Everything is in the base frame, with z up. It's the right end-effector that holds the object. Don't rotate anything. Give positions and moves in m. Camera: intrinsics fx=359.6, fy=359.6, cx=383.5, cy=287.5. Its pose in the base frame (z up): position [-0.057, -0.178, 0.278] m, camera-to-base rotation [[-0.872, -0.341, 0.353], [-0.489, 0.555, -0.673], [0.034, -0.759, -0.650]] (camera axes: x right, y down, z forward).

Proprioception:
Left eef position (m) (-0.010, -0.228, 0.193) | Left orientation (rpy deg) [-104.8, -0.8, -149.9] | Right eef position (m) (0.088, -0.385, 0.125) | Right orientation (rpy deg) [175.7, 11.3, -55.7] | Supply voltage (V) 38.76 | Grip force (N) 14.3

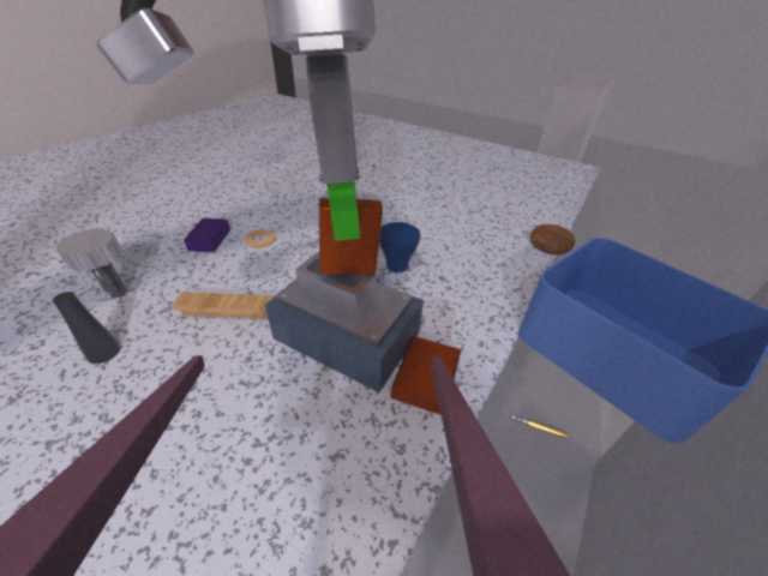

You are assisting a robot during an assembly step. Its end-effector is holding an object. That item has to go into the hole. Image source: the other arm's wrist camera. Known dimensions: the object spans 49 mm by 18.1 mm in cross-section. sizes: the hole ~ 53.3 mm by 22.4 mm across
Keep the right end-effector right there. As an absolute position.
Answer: (0.088, -0.385, 0.125)
